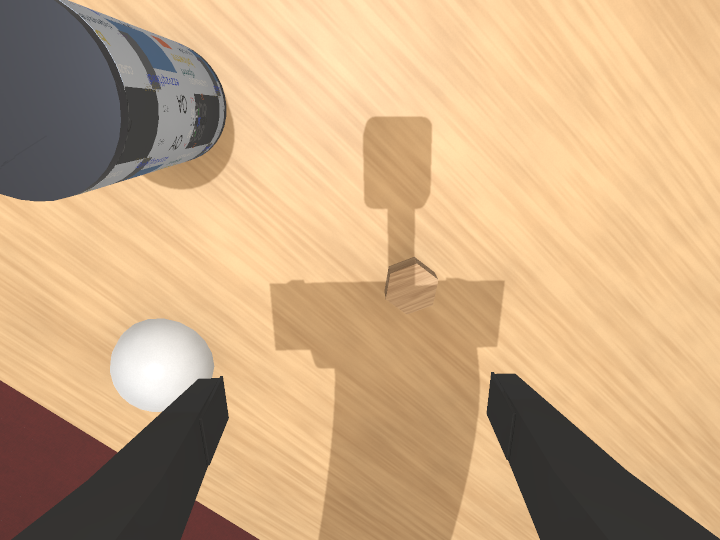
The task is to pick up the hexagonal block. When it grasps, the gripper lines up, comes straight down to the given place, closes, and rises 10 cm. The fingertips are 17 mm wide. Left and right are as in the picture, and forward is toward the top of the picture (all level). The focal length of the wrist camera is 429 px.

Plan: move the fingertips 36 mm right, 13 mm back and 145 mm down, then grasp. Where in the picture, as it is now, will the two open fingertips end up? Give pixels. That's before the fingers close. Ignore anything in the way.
(344, 275) and (475, 273)

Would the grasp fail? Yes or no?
No
